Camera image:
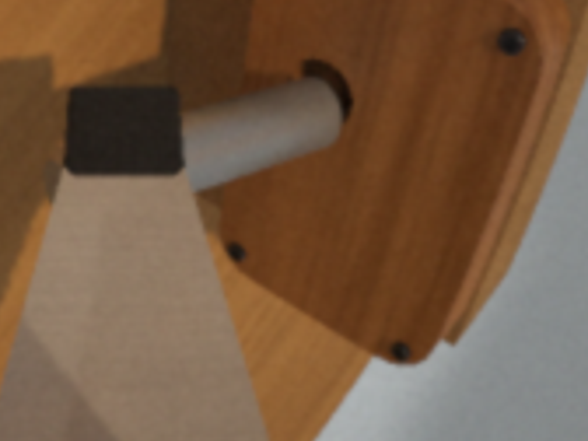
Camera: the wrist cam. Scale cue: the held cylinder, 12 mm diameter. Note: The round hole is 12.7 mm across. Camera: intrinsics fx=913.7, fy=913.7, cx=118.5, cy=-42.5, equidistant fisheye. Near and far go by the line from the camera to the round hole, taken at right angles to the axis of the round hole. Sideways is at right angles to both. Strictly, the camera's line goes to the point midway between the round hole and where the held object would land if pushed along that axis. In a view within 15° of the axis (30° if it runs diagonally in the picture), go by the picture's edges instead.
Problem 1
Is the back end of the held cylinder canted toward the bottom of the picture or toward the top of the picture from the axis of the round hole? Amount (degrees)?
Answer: Up, 16°

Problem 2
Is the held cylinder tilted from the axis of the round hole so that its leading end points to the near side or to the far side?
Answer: Near side

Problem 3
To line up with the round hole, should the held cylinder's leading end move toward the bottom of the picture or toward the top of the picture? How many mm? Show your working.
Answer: Leading end at (323,109), round hole at (320,93)
Gap along the axis ≈ 1.4 mm
Pushed straight in, it lands at (327,105)
Its miss has a component of 14.4 px toward the bottom of the picture
Scale that way ≈ 5.98 px/mm
Offset = 14.4 / 5.98 = 2.4 mm
Answer: Up, 2.4 mm

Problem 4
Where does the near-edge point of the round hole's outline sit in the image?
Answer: (342,75)

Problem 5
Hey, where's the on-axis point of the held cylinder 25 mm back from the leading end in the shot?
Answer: (199,148)

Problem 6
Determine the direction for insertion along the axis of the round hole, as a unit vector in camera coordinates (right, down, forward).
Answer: [0.69, -0.30, 0.66]

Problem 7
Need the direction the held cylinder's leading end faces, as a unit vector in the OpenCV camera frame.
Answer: [0.86, -0.14, 0.48]

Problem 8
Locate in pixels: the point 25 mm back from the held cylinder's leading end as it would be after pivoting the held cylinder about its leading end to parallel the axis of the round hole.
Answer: (231,180)
